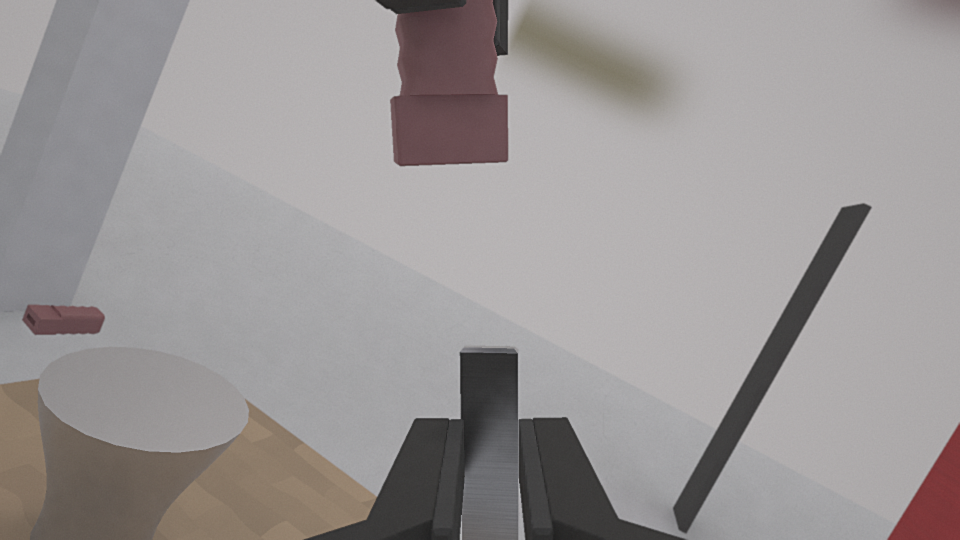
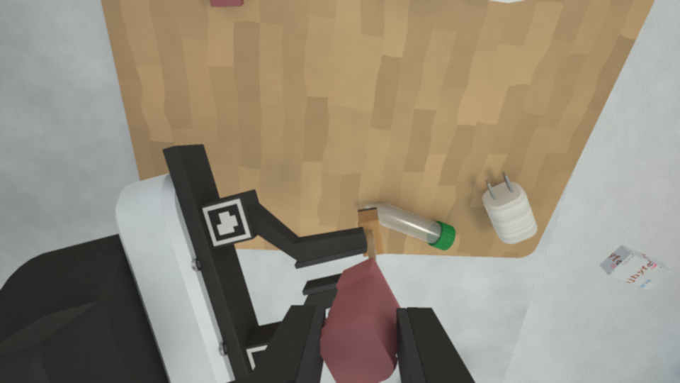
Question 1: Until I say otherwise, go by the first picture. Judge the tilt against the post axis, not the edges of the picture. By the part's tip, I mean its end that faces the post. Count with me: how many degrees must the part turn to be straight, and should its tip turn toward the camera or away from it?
7 degrees, toward the camera.
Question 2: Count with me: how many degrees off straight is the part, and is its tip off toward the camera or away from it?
7 degrees, away from the camera.
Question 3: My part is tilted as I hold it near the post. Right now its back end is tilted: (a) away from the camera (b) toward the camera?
b
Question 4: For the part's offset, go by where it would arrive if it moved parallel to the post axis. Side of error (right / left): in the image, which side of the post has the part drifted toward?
Left
